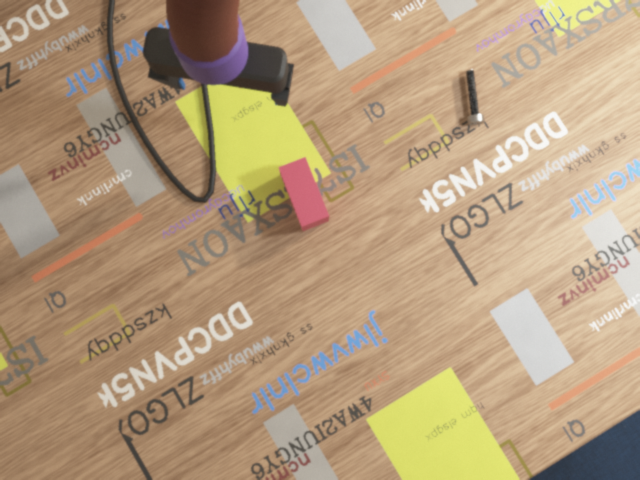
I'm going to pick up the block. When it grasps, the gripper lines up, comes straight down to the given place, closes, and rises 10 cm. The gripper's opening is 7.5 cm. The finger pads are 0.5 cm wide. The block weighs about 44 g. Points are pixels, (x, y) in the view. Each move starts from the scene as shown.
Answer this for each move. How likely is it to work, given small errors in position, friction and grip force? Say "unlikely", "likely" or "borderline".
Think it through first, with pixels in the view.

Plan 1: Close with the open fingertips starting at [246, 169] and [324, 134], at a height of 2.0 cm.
Way in: clear.
Between the pads: nothing. They close 1.0 cm to the side of it.
Answer: unlikely

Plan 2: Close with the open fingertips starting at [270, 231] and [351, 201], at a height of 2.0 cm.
Way in: clear.
The fingers overlap it by 1.5 cm from their tips.
Width at the pads: 2.4 cm
Once gripped, the pads press on it head-on.
Weight: about 44 g
Center of mass: [304, 194], 2.0 cm horizontally from the middle of where it's gripped
The pads can hold that.
Answer: likely
